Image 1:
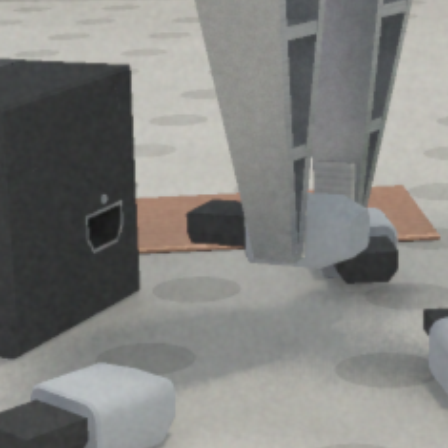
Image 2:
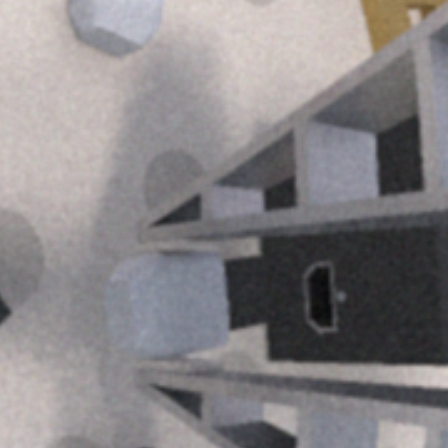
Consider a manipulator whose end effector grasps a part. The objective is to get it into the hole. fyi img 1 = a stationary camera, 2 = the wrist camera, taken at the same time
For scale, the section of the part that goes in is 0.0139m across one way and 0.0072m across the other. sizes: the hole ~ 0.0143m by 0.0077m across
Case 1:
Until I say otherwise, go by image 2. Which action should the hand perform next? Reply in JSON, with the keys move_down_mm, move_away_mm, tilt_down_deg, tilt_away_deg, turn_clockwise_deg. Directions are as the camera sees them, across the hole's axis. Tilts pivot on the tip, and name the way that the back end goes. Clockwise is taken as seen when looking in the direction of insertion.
{"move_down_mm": 3.1, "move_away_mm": 4.5, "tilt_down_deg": -4, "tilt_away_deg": 0, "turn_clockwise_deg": -2}
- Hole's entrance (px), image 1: (104, 227)
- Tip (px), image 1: (199, 221)
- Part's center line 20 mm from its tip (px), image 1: (287, 228)
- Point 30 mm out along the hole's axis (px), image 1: (224, 240)
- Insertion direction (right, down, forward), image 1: [-0.85, -0.12, 0.52]
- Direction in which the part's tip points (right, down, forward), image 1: [-0.88, -0.10, 0.46]
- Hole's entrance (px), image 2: (320, 297)
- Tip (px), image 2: (255, 288)
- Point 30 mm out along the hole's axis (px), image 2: (227, 306)
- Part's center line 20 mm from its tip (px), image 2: (183, 302)
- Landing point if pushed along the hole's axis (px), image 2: (333, 282)
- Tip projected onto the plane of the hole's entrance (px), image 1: (96, 211)

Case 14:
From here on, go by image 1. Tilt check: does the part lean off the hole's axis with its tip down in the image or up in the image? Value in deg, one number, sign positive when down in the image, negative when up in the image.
1
